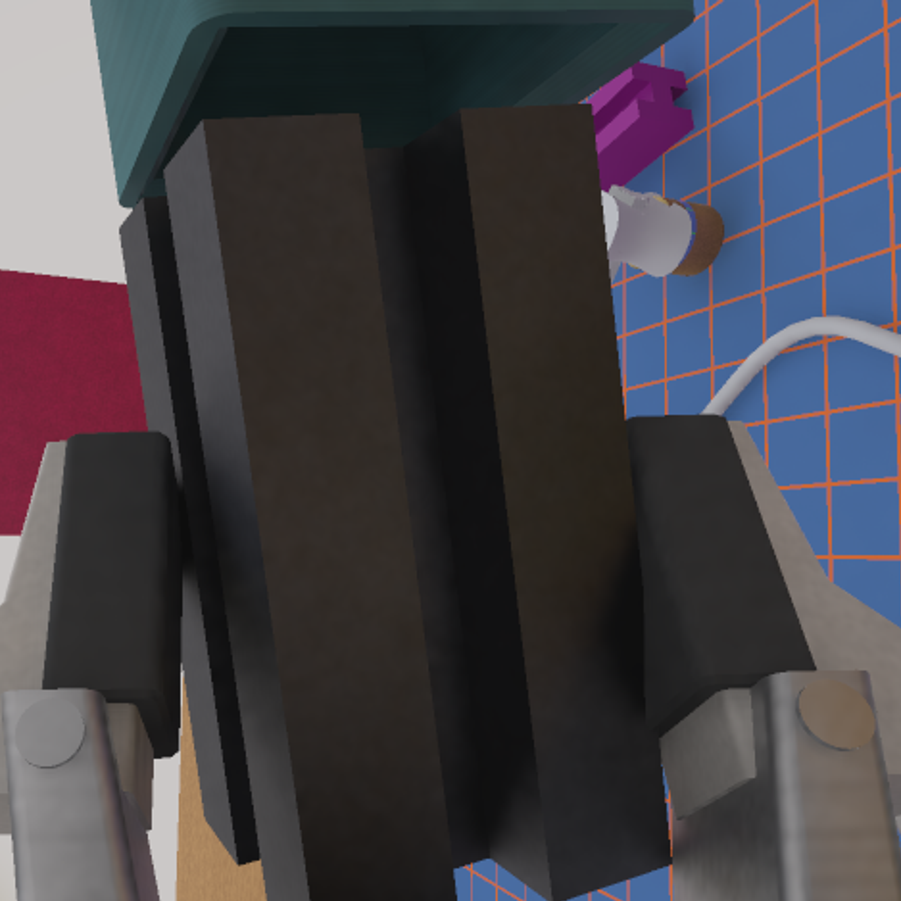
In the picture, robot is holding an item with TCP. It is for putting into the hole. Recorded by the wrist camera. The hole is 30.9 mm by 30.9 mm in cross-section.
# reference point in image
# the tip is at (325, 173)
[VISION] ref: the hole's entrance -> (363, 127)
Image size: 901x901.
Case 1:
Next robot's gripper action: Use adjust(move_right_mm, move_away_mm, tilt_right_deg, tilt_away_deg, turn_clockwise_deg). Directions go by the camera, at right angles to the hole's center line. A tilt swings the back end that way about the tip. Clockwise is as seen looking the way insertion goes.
adjust(3.7, 2.1, 1, -4, -2)

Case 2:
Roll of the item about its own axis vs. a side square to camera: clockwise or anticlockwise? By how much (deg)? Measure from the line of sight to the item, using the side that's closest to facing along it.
25° clockwise

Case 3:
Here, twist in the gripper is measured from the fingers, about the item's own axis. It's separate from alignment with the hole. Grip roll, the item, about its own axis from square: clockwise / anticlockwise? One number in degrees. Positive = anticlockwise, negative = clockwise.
-19
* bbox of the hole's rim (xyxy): [155, 34, 637, 196]
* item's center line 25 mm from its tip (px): (362, 467)
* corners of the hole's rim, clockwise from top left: (238, 40), (637, 34), (440, 180), (155, 196)
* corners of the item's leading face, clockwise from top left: (202, 119), (591, 103), (400, 207), (118, 228)
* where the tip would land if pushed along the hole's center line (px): (318, 127)
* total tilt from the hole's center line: 4°
